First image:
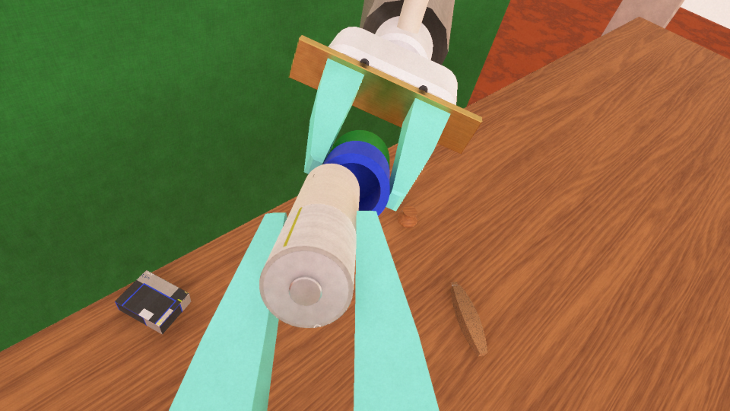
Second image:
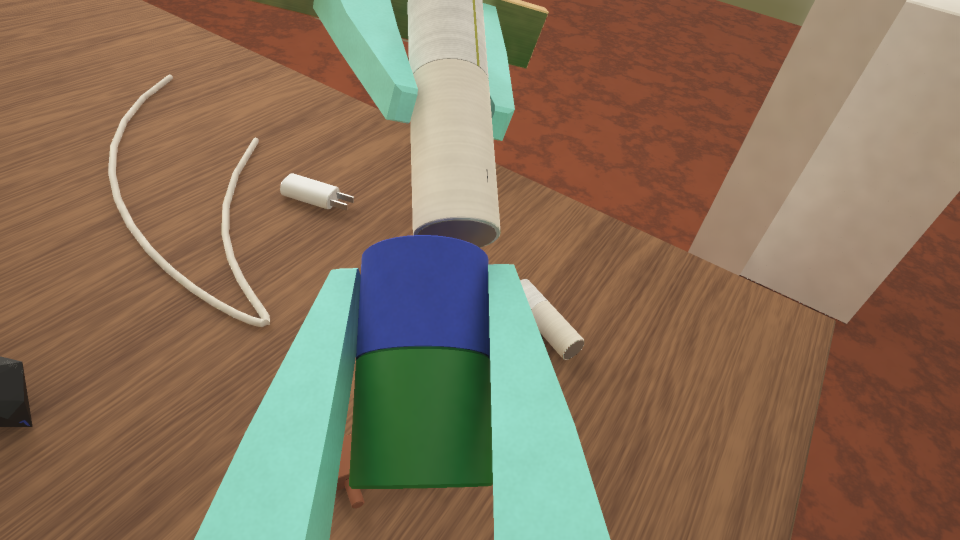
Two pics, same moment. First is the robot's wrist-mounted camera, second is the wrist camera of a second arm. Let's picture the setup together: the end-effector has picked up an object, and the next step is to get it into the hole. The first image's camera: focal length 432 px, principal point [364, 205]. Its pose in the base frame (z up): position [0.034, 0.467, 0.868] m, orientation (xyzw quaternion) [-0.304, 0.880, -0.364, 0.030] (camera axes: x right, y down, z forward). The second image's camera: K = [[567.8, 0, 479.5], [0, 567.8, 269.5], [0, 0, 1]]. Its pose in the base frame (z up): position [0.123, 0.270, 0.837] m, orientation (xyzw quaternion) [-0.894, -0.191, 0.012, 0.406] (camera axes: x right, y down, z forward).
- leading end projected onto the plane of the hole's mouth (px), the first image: [333, 185]
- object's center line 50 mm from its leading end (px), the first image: [316, 249]
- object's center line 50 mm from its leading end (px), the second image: [448, 64]
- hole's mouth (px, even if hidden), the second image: [425, 259]
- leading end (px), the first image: [331, 190]
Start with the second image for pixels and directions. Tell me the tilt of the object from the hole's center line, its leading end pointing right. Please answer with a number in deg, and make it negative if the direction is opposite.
2
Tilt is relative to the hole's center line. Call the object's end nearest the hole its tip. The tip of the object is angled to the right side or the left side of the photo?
It is angled to the right side.
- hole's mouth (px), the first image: [352, 190]
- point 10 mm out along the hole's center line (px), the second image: [426, 220]
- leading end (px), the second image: [457, 236]
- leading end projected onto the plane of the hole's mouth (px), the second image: [457, 260]
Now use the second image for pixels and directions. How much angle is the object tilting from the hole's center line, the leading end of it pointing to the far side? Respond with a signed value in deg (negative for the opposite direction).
1
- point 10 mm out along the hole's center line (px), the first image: [349, 199]
